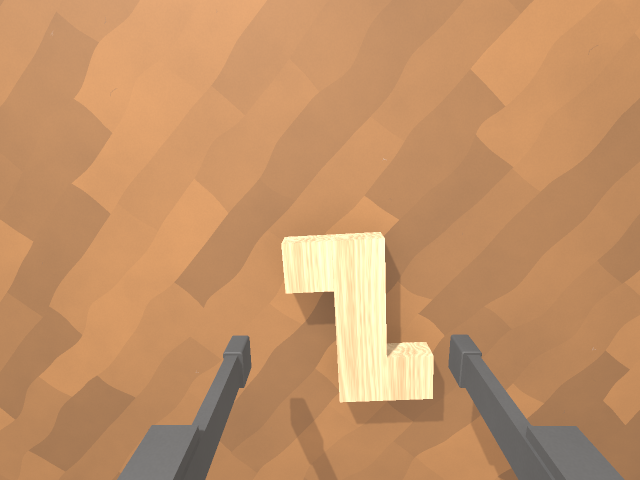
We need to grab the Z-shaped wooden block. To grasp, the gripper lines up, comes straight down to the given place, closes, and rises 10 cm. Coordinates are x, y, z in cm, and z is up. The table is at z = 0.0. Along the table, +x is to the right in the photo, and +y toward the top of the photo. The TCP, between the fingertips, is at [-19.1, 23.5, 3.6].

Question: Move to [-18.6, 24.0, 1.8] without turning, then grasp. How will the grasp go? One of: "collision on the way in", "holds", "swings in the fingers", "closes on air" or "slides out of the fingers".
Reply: closes on air

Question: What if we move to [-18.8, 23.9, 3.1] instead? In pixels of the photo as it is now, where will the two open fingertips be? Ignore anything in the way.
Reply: [258, 340] and [453, 340]

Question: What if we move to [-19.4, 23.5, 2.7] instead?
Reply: [248, 343] and [438, 342]
